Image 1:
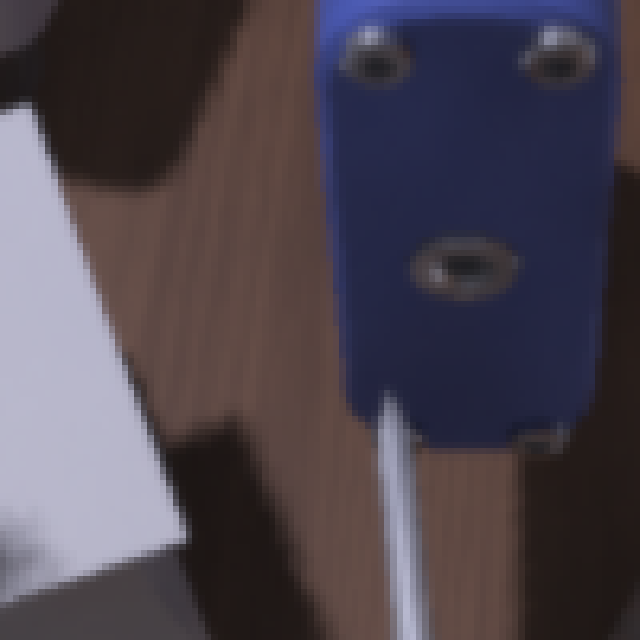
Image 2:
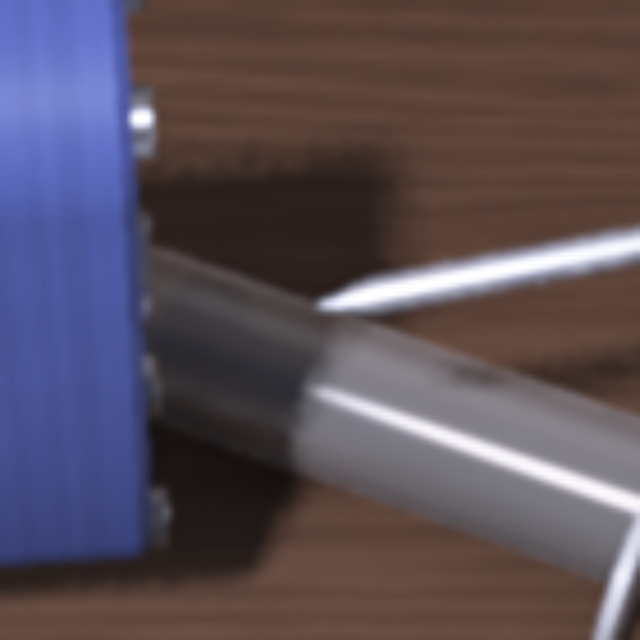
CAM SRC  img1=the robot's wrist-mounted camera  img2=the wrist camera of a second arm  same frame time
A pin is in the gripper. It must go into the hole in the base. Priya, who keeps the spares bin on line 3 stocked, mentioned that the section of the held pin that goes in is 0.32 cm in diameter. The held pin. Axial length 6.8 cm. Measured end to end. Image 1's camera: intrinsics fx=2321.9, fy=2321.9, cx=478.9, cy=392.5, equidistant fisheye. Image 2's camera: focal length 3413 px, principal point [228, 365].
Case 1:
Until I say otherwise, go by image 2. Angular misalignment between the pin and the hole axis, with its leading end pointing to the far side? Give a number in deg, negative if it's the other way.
0
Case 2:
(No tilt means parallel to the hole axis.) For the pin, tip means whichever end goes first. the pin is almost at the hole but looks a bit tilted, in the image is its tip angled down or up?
its tip is angled down.
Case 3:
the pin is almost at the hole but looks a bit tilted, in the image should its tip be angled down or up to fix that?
its tip should be angled up.
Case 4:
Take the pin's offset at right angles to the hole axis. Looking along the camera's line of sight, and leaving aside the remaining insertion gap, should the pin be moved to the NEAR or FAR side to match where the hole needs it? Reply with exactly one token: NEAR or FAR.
FAR
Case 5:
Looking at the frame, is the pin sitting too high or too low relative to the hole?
Too low
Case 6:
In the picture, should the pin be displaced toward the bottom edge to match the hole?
No
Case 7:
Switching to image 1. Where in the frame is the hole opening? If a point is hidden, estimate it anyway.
[464, 272]
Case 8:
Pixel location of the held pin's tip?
[389, 396]
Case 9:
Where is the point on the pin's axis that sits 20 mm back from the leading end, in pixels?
[410, 598]
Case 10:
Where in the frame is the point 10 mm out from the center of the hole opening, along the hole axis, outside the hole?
[463, 368]
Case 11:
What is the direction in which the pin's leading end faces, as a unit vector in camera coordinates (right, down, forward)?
[-0.11, -0.84, 0.54]
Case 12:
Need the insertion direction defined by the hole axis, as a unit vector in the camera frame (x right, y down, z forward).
[0.00, -0.87, 0.49]
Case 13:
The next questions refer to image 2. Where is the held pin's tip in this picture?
[318, 306]
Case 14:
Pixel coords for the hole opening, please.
[152, 266]
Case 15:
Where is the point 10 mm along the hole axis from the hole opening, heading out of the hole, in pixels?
[266, 259]
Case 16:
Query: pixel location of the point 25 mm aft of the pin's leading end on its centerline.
[602, 252]
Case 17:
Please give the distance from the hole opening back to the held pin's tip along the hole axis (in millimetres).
13.9 mm
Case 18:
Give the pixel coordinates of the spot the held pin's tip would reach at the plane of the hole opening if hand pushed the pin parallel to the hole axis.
[156, 317]
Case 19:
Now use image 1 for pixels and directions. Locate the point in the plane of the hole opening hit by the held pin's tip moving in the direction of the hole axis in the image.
[393, 261]
